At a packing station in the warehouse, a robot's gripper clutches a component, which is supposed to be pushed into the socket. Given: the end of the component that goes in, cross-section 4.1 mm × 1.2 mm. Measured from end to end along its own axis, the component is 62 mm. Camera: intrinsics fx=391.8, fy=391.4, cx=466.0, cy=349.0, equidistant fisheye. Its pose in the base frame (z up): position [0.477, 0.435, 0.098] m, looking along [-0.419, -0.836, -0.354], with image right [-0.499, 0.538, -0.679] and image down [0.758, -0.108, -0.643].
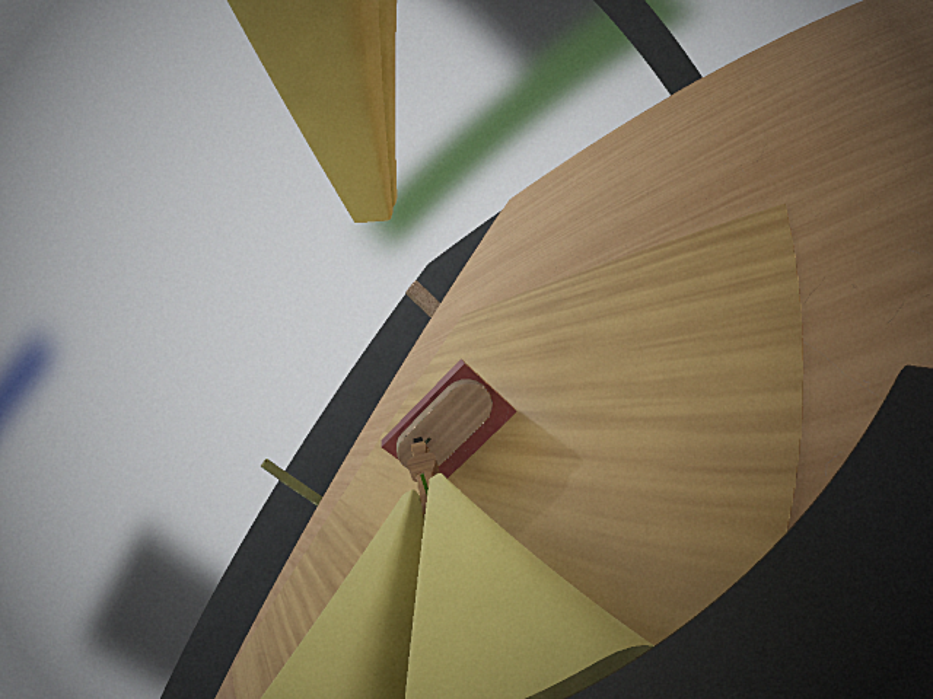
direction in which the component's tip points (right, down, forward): [-0.20, -0.23, 0.95]
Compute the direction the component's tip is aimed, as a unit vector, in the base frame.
[-0.47, -0.88, -0.06]
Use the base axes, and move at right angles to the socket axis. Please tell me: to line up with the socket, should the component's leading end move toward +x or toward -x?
-x
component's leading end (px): (417, 438)
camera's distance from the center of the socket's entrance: 17.1 cm
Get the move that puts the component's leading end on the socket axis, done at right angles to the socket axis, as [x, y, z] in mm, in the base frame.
[-1.2, 0.7, -4.0]
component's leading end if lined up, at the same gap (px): (426, 441)
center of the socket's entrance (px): (426, 441)
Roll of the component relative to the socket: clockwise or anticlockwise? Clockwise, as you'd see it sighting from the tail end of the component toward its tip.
clockwise
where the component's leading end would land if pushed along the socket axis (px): (417, 438)
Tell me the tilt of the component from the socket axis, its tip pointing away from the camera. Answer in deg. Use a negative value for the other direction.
+3
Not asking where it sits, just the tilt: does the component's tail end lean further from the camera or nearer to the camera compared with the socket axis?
nearer
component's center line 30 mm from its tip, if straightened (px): (427, 478)
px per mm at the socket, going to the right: 2.3
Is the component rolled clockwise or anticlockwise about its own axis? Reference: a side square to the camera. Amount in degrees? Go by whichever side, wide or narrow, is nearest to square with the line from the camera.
Can't tell exactly from this view: somewhere between 28° clockwise and 15° anticlockwise. A closer look or another angle would help.
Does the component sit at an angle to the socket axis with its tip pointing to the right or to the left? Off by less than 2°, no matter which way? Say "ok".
ok
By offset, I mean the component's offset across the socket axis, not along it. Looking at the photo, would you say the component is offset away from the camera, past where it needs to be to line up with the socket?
No
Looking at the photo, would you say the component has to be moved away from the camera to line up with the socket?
Yes
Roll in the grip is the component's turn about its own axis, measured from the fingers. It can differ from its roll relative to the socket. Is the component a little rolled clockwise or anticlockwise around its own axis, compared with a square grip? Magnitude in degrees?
Can't tell exactly from this view: somewhere between 24° clockwise and 18° anticlockwise. I'd look again from closer, or from another side.
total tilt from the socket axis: 3°
